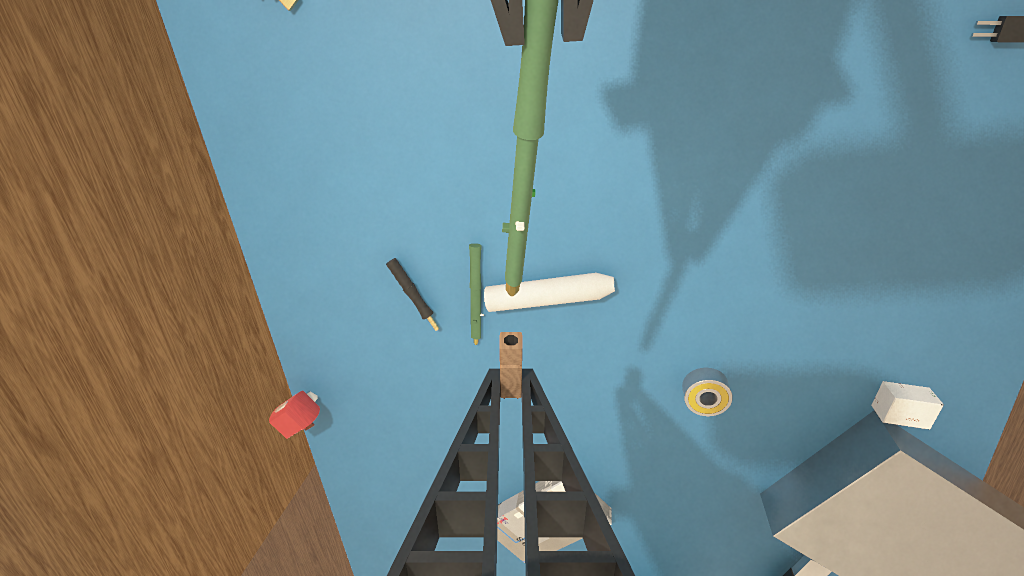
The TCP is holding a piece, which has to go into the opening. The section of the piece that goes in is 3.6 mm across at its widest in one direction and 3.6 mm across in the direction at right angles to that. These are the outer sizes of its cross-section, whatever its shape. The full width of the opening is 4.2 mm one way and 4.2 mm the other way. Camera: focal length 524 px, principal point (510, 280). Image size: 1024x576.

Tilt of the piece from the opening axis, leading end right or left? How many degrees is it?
Left, 4°

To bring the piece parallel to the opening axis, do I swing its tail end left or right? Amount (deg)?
Left, 4°

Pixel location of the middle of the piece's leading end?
(511, 294)

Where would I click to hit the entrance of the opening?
(510, 340)

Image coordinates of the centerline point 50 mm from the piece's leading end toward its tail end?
(529, 115)

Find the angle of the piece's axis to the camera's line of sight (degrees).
48°

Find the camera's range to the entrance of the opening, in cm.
15.3 cm

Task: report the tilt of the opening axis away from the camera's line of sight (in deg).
43°

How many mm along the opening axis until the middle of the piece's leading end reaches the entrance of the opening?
17.8 mm

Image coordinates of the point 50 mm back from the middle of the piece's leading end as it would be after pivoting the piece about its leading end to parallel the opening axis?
(512, 113)

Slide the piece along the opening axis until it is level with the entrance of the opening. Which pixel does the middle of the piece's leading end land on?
(511, 340)
